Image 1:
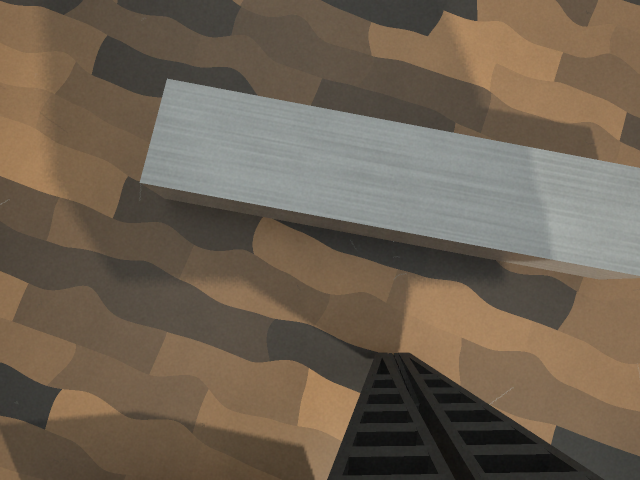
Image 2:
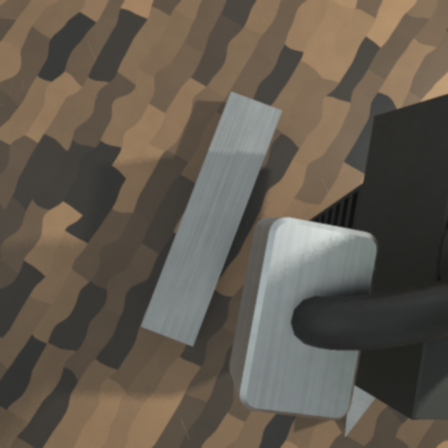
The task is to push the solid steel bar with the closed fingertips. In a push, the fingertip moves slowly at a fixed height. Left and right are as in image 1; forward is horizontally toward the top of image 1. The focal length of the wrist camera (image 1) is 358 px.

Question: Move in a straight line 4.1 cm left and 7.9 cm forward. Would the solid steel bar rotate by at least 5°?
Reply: Yes

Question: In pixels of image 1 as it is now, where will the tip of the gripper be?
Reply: (264, 126)

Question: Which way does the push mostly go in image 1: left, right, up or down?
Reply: up

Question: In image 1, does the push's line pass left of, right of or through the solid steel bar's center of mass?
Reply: Left of it
